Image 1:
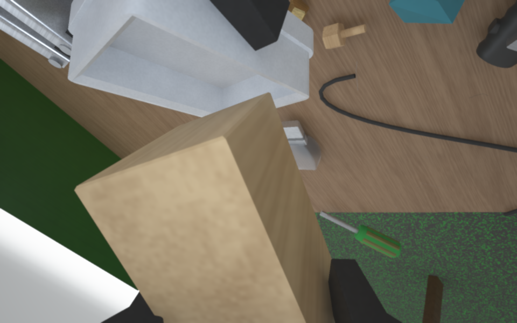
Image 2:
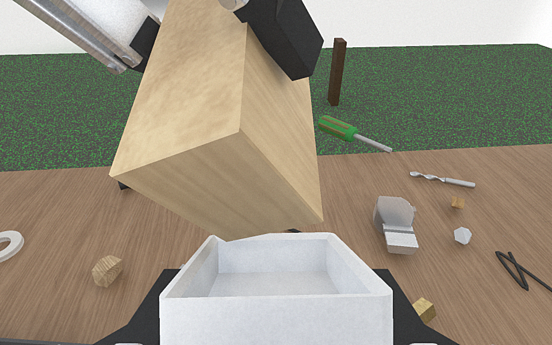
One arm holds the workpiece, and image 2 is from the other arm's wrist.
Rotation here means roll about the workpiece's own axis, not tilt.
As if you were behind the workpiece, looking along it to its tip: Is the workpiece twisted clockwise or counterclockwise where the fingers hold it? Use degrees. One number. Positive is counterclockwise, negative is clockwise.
11
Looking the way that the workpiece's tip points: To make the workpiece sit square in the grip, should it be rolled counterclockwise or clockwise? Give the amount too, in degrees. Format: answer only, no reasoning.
Clockwise, 11°
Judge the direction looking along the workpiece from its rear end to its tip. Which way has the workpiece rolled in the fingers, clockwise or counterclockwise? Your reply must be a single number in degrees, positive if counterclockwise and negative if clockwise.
11
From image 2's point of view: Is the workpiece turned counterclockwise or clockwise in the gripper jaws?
Clockwise
